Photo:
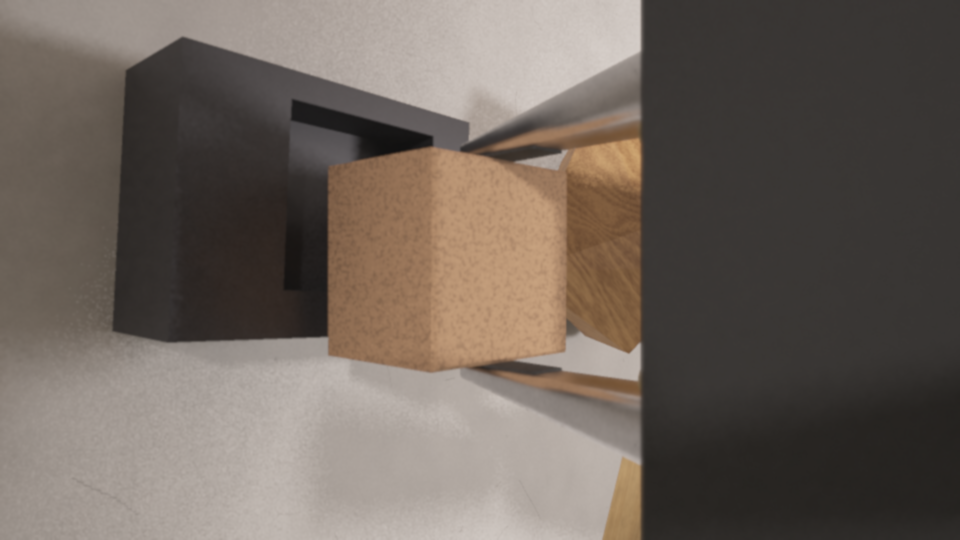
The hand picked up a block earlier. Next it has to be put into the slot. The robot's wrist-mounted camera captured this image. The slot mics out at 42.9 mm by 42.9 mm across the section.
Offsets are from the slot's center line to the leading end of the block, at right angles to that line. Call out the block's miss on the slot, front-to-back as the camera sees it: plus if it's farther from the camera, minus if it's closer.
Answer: +4.5 mm

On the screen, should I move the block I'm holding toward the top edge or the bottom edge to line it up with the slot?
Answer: top

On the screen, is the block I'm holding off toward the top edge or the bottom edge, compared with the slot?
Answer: bottom

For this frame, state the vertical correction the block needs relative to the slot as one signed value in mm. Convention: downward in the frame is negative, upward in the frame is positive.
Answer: +14.3 mm

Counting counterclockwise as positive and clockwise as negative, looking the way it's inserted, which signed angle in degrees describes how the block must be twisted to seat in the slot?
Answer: -3°

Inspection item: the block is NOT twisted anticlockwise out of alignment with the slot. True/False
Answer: False

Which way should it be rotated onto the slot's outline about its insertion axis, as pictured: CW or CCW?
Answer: CW
